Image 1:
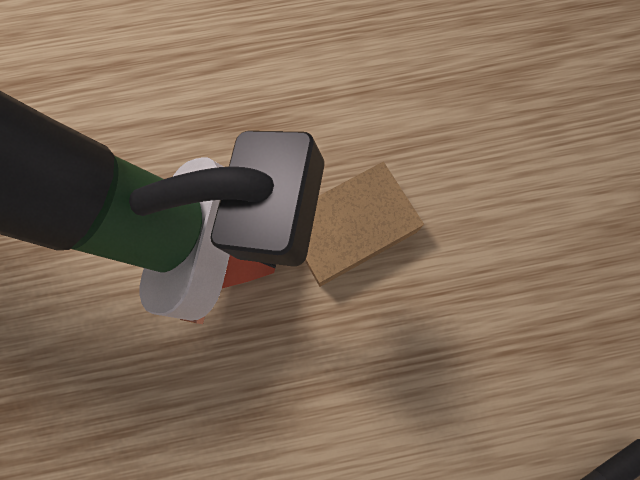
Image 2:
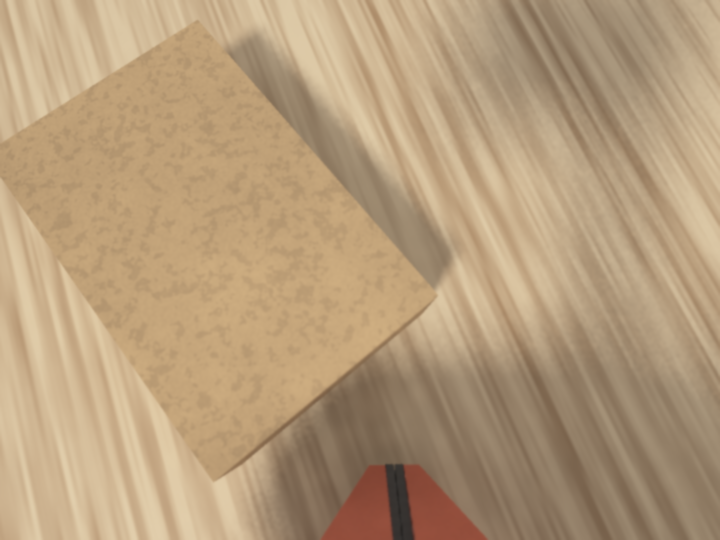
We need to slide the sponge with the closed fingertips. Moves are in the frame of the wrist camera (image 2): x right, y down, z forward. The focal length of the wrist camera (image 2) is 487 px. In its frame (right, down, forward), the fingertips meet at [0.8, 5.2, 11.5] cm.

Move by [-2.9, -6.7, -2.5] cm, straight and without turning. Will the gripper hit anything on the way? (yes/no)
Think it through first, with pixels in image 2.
Path of the gripper's tip: [392, 490] to [243, 188]
Height above the table: 0.5 cm to 4.6 cm
After 2.4 cm, a finger hits the sponge at [329, 383].
Answer: yes

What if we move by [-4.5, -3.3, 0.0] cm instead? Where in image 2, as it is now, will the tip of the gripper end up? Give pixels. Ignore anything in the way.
[203, 348]
